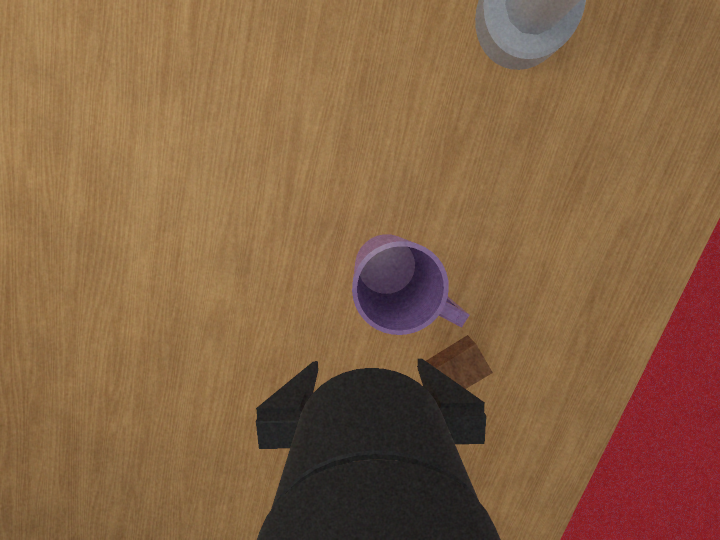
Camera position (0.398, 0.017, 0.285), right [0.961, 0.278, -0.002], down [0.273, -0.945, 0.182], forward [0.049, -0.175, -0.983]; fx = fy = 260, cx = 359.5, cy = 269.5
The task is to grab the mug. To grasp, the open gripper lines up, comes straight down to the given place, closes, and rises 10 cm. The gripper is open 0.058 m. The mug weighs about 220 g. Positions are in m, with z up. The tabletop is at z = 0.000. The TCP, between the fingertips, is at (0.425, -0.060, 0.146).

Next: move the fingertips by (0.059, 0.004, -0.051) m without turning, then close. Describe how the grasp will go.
The fingers miss it, and close on air.
